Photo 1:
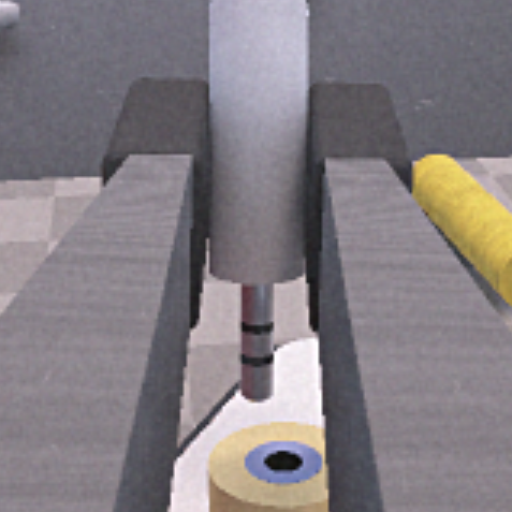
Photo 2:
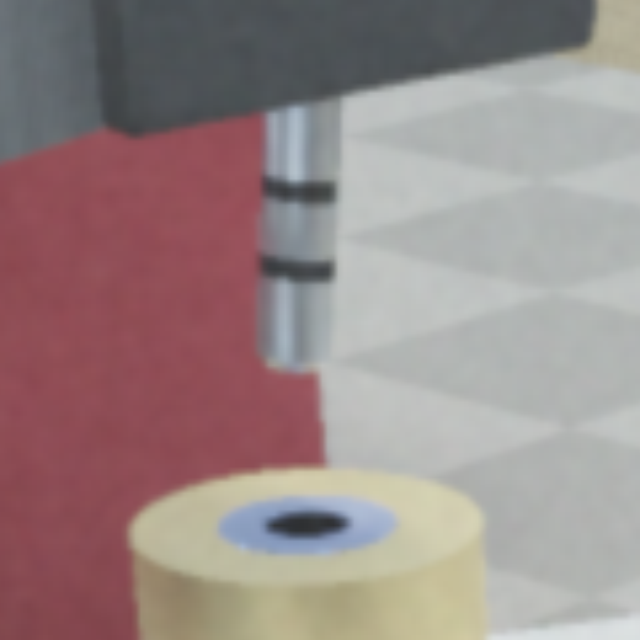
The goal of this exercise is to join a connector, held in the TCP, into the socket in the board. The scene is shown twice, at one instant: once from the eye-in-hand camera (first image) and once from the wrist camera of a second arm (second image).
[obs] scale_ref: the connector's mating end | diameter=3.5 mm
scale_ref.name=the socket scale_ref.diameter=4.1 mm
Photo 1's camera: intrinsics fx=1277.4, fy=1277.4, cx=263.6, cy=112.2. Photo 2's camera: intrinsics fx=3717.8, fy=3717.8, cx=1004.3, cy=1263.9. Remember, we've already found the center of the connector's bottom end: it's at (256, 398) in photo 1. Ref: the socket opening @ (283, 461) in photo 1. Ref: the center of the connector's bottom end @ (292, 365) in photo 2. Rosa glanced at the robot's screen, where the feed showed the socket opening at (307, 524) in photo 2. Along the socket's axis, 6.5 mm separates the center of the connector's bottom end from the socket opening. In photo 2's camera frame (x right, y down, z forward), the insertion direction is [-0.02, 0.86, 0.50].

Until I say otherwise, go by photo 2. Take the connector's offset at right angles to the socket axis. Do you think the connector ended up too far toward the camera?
No
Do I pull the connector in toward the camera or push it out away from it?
Pull it in toward the camera, 3.3 mm.
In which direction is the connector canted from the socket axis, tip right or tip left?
Left
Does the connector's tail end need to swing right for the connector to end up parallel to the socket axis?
No
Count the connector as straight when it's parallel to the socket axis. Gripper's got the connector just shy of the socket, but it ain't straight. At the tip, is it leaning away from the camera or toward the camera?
Toward
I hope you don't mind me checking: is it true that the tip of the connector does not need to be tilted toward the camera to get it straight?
Yes
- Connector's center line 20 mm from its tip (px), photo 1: (257, 214)
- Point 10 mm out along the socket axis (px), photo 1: (283, 377)
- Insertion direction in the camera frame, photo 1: [0.01, 0.96, 0.29]
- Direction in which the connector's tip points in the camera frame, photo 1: [0.00, 0.99, 0.16]
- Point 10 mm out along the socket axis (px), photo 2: (290, 312)
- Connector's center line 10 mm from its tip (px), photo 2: (301, 145)
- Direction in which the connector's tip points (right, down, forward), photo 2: [-0.12, 0.90, 0.42]
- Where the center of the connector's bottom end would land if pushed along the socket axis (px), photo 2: (303, 501)
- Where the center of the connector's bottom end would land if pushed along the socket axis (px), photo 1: (257, 452)
